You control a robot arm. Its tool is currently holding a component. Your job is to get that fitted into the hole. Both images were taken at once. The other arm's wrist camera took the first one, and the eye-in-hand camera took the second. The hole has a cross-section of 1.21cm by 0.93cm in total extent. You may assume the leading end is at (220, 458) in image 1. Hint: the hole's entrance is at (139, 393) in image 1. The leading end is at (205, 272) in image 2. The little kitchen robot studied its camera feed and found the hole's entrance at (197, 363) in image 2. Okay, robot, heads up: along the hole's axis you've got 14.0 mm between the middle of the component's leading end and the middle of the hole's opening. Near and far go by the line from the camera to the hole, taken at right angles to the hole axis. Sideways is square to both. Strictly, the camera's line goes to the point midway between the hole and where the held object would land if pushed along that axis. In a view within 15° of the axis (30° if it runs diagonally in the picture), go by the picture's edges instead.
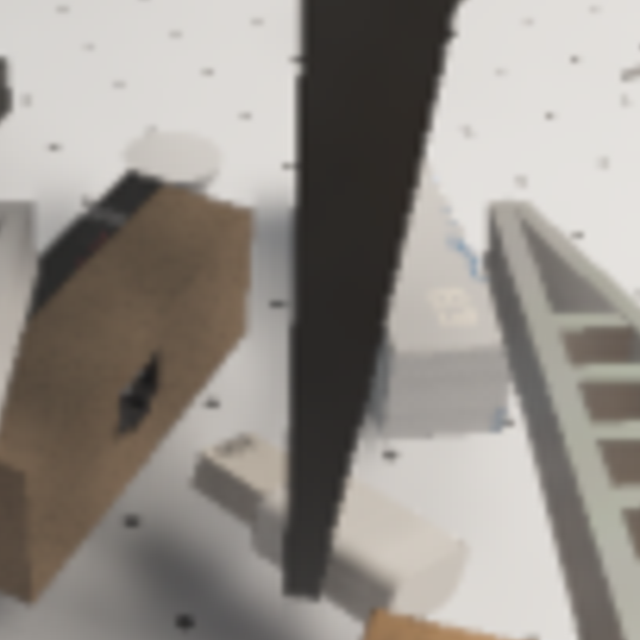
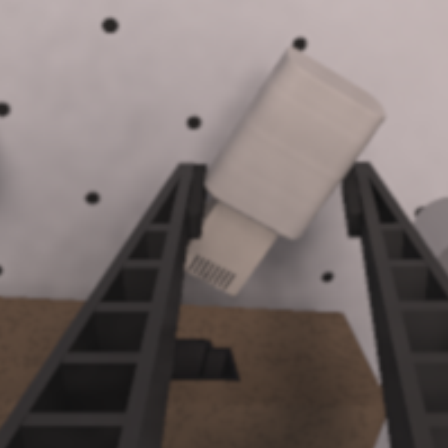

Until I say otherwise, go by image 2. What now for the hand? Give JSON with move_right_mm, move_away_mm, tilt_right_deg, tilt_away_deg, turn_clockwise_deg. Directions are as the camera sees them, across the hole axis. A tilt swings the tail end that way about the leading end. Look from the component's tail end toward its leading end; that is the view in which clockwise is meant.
{"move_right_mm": 2.2, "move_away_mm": -7.1, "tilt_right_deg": -19, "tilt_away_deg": -5, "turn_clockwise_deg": -14}
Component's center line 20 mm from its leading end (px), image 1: (318, 522)
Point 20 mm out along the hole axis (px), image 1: (259, 433)
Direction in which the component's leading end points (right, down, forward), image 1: [-0.71, -0.31, 0.63]
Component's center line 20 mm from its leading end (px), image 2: (267, 182)
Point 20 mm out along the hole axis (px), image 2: (220, 268)
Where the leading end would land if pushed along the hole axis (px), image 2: (190, 335)
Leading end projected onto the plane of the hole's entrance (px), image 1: (138, 429)
